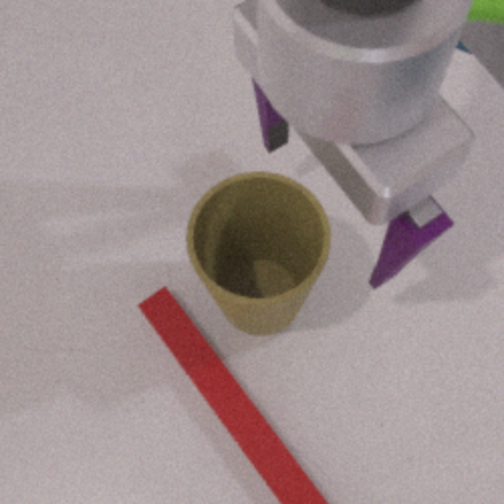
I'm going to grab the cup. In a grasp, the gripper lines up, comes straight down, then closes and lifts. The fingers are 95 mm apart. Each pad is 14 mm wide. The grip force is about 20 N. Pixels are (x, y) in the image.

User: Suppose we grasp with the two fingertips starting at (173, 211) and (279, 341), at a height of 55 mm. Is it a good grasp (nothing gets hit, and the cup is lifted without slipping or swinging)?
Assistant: Yes.
